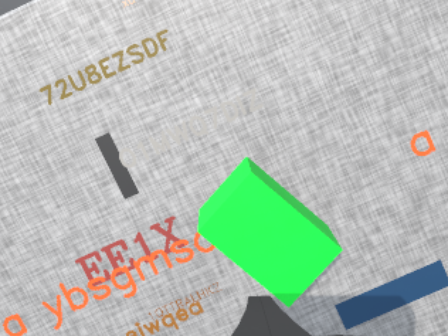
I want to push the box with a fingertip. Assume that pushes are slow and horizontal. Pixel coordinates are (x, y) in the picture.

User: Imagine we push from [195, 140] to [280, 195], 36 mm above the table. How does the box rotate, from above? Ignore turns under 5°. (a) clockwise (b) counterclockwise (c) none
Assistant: a
